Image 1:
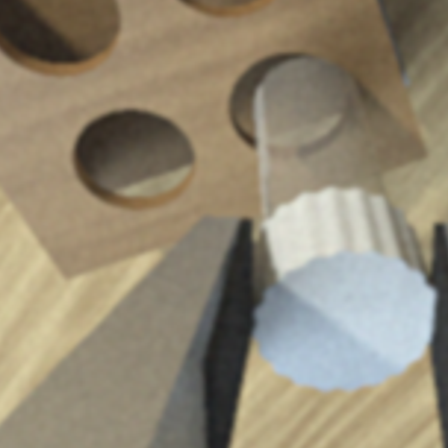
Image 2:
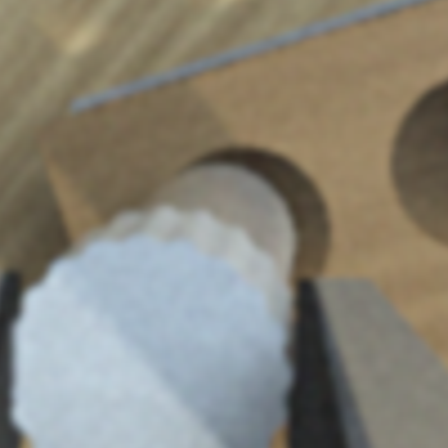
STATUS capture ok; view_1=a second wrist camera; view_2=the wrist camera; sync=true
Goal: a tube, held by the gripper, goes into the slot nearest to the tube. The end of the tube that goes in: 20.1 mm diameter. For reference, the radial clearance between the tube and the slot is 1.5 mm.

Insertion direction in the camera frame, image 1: [-0.14, -0.59, 0.79]
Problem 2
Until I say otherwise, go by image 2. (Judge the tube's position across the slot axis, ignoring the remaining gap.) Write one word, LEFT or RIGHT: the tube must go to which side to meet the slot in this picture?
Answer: RIGHT
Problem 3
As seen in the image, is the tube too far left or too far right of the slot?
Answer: Too far left
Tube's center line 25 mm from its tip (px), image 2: [195, 280]
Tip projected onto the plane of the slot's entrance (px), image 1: [307, 102]
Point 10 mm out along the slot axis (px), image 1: [293, 134]
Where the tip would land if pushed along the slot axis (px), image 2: [216, 239]
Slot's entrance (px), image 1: [289, 107]
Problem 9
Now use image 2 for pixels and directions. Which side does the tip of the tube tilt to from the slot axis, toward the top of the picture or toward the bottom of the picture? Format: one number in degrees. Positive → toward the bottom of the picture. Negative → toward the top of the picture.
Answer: -1
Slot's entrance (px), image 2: [243, 234]
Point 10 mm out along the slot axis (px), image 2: [236, 247]
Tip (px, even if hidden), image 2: [216, 240]
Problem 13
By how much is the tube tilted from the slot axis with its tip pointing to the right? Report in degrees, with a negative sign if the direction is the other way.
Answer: 0
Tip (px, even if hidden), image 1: [307, 103]
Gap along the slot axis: 0.3 mm
